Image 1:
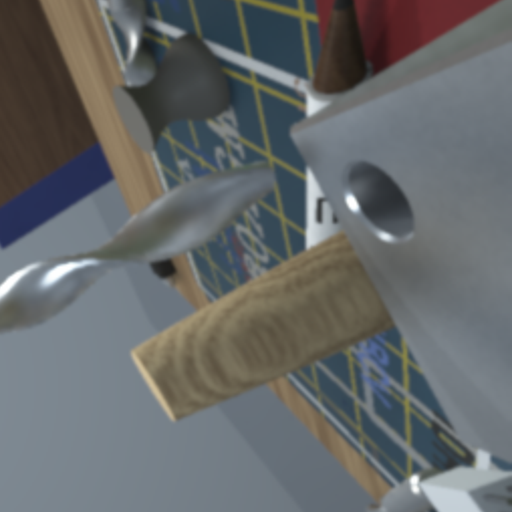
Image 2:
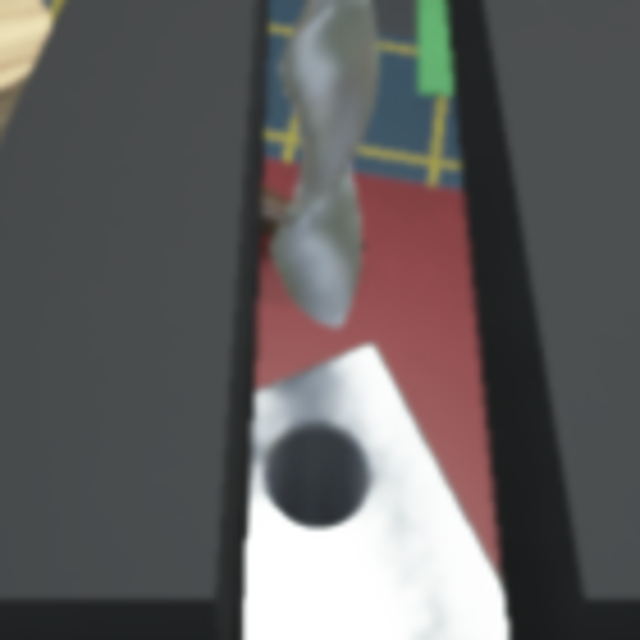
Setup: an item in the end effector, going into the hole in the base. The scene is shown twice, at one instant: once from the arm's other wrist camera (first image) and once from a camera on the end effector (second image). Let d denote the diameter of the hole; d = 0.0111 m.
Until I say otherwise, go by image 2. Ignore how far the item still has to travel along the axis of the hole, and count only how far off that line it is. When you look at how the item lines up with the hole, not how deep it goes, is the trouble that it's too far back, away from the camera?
Yes
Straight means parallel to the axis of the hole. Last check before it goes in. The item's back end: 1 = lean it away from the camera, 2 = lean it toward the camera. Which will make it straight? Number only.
2
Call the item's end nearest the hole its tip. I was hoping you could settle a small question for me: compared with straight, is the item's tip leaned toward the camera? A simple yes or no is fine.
Yes
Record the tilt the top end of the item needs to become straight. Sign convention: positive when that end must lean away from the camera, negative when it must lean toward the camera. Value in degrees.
-7.5°
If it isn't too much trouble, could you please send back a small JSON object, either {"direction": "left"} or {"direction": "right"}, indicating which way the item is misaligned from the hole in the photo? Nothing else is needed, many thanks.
{"direction": "left"}
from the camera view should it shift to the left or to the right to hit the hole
to the right
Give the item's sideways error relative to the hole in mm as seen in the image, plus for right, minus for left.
-2.3 mm
